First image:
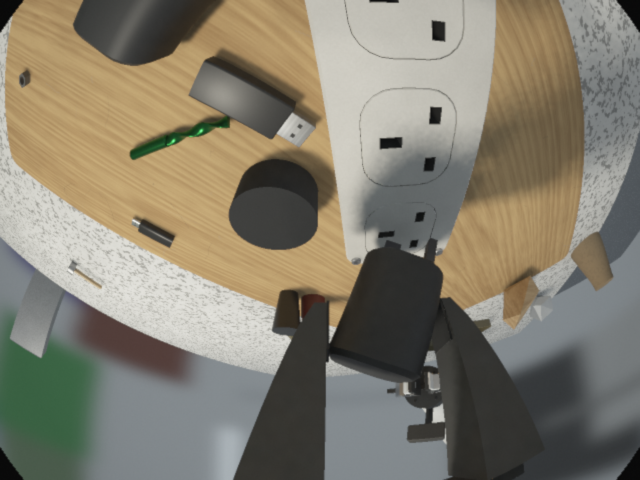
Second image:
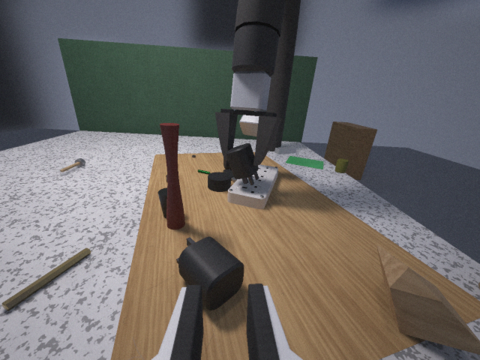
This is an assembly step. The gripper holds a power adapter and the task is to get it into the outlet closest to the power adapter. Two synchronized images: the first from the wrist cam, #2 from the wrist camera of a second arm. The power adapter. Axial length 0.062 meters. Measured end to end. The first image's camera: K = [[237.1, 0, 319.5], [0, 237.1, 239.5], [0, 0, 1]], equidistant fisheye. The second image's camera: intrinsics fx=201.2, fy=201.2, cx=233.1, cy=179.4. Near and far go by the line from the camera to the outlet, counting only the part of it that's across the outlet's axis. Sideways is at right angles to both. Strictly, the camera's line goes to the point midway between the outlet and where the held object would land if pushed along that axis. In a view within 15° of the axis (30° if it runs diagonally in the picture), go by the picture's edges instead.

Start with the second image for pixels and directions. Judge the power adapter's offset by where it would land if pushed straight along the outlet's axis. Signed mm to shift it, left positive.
1.5 mm
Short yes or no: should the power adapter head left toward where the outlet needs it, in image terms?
Yes
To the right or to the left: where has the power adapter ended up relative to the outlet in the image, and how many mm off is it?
To the right, 1.5 mm
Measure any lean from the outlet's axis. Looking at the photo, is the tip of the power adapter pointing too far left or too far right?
It's pointing too far right.
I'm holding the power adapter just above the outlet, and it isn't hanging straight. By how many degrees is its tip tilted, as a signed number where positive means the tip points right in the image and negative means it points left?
24°
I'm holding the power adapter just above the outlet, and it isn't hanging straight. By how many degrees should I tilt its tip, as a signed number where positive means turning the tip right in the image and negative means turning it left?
-24°
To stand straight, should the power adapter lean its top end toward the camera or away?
toward
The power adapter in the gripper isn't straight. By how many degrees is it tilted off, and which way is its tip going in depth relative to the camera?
5°, tip toward the camera
